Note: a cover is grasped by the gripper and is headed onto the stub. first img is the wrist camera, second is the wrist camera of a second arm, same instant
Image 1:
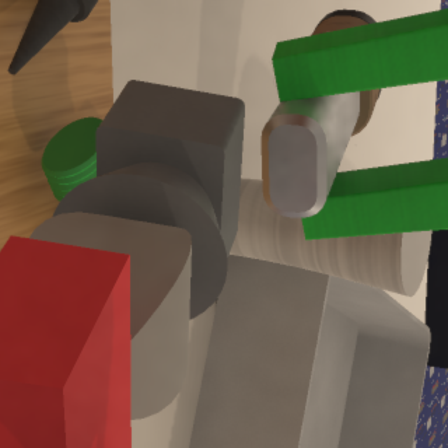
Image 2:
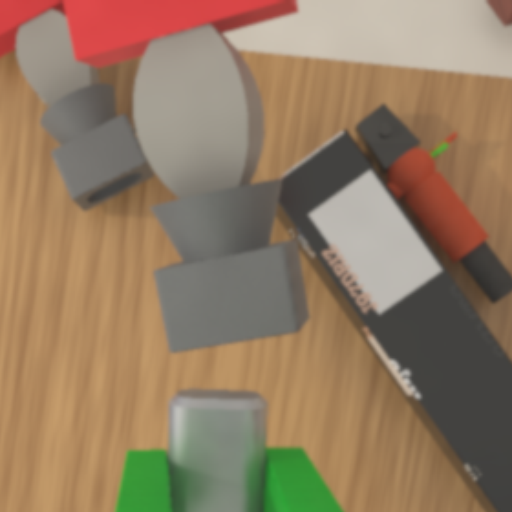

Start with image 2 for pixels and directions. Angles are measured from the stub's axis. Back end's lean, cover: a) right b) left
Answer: b
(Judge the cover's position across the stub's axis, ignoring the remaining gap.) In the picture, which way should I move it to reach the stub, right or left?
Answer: left
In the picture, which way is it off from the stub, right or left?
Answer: right
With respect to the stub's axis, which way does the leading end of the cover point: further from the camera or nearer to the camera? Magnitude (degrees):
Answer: 1 degree nearer
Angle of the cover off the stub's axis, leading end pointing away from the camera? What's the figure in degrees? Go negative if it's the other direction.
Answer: -1
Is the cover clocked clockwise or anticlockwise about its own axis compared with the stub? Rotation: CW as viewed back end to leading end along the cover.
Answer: clockwise
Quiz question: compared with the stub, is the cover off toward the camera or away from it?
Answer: Away from it
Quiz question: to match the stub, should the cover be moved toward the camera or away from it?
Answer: Toward it
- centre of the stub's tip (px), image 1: (292, 169)
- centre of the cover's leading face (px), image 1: (184, 160)
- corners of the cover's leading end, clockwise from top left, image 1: (126, 77), (246, 98), (237, 236), (127, 218)
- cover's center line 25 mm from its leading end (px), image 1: (142, 247)
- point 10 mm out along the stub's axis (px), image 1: (283, 188)
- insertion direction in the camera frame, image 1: [0.01, -0.43, 0.90]
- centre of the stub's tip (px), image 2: (218, 394)
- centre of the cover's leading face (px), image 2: (241, 335)
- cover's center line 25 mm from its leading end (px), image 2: (217, 203)
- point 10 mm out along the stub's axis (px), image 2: (219, 338)
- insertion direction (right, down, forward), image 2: [0.00, 0.96, 0.27]
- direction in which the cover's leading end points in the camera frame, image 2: [0.20, 0.95, 0.22]
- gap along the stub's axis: 8.1 mm
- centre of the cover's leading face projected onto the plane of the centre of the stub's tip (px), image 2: (240, 377)
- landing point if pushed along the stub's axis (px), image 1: (196, 146)
